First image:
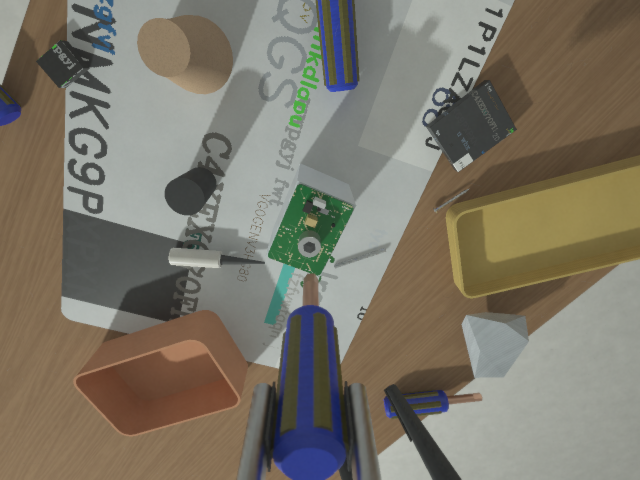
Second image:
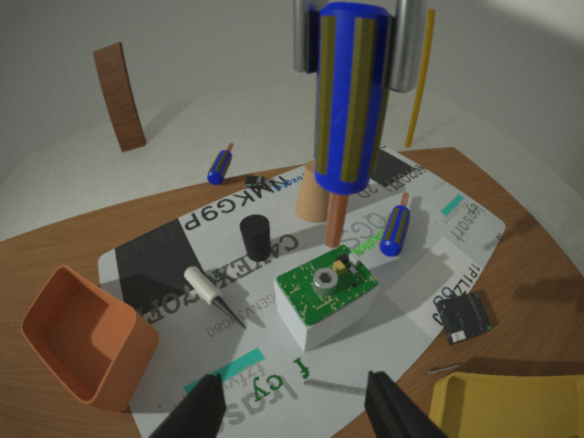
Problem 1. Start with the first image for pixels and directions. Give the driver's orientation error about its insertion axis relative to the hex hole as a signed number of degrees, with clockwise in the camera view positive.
-23°
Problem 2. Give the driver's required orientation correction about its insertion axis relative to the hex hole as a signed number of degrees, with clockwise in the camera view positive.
23°
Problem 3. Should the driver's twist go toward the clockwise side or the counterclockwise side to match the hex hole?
clockwise
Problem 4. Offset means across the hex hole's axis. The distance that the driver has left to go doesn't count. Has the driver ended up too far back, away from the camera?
Yes
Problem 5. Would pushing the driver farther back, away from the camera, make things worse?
Yes
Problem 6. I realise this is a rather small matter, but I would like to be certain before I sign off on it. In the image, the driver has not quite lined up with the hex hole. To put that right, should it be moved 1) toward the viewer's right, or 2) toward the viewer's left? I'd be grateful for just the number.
2
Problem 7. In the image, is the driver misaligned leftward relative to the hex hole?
No
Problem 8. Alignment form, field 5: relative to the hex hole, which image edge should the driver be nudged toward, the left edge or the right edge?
Left edge
